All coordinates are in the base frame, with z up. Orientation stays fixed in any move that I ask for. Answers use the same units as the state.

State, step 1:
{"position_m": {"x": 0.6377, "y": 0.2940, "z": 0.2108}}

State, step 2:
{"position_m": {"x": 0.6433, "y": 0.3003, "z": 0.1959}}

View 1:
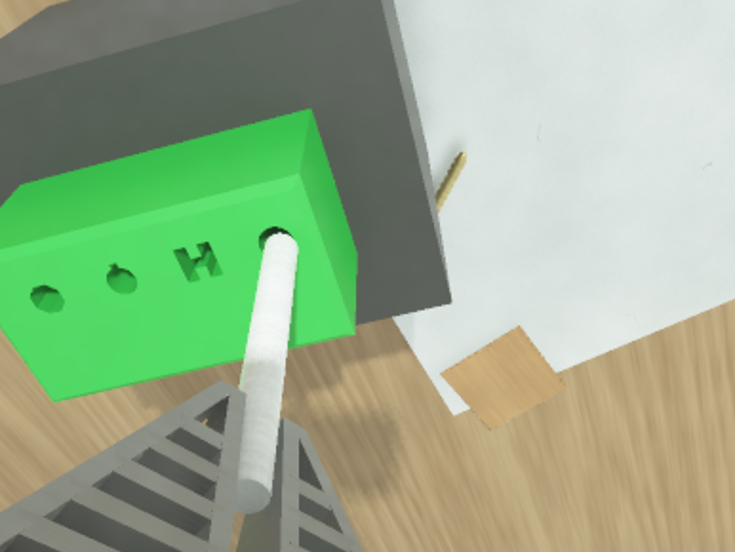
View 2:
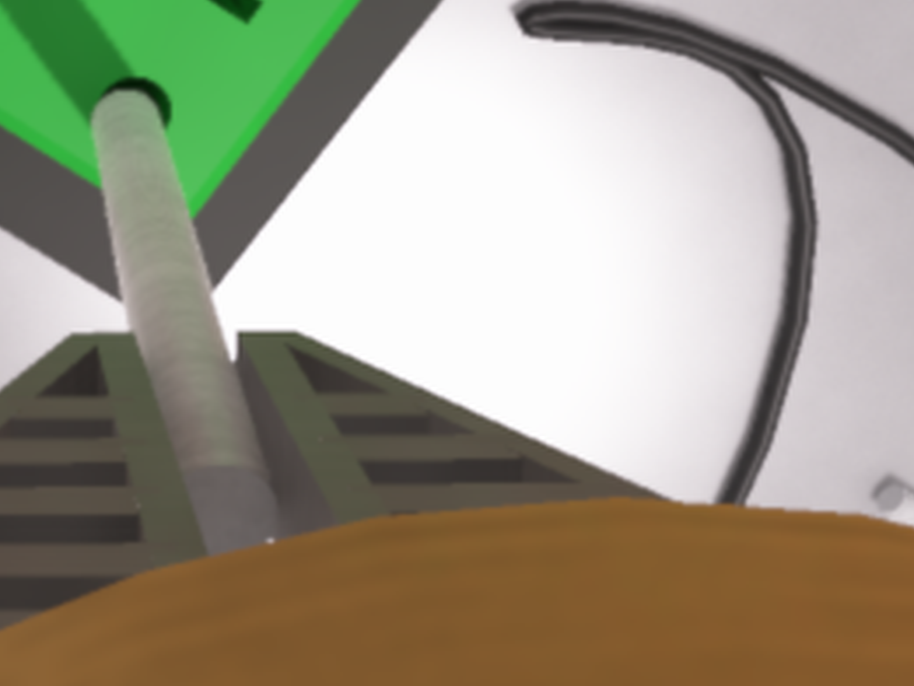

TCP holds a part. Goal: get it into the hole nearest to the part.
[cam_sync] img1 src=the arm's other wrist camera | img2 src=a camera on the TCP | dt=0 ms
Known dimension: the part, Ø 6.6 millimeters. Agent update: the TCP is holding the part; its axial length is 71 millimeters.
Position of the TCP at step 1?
{"x": 0.6377, "y": 0.2940, "z": 0.2108}
